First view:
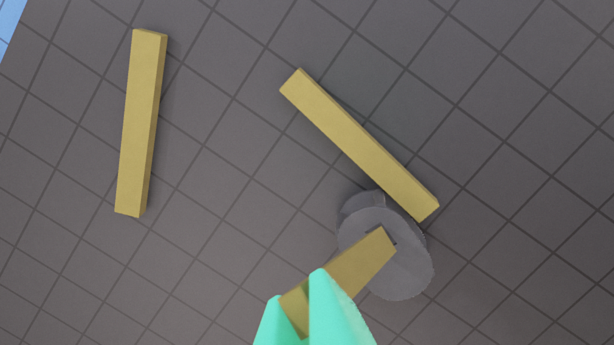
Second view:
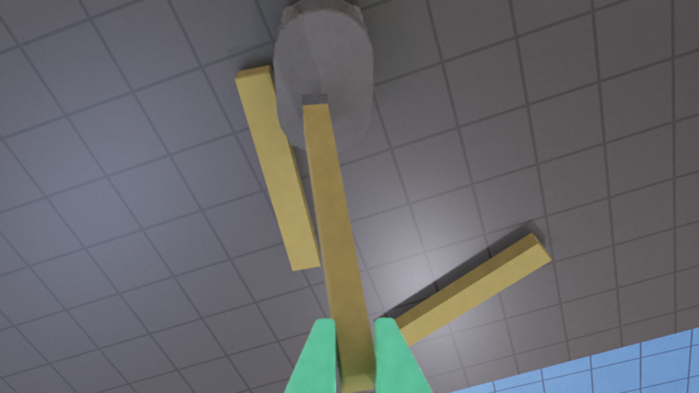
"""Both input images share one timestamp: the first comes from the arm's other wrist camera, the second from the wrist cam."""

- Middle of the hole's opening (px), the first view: (380, 237)
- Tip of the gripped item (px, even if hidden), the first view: (381, 242)
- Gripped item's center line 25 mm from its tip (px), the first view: (365, 256)
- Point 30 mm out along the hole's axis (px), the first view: (385, 273)
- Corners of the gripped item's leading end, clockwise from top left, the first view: (367, 235), (381, 227), (395, 250), (381, 258)
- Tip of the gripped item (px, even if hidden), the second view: (315, 117)
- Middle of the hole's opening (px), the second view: (315, 111)
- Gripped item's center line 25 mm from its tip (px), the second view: (324, 175)
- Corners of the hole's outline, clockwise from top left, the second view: (301, 94), (327, 93), (328, 129), (303, 129)
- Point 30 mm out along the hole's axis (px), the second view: (315, 152)
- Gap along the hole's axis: 4.6 mm
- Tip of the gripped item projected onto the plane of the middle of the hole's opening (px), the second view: (315, 112)
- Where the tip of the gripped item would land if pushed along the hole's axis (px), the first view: (380, 237)
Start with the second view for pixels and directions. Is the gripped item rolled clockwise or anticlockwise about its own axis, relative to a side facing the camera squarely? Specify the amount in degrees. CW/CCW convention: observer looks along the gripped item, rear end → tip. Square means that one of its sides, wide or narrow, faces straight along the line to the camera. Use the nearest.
6° clockwise
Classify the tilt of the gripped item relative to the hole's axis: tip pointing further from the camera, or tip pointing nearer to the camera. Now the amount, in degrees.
21° nearer
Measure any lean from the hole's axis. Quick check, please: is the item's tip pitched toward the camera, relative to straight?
Yes
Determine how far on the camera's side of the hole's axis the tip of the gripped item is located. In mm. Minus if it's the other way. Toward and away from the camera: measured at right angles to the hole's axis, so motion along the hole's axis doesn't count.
0.0
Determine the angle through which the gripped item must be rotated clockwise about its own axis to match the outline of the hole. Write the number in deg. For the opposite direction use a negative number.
0
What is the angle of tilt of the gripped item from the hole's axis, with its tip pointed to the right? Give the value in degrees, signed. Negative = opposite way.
-6
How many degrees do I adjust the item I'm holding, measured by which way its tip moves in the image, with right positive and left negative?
6°
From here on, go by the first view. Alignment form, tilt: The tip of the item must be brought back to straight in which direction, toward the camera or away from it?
The tip must be brought back 16° toward the camera.
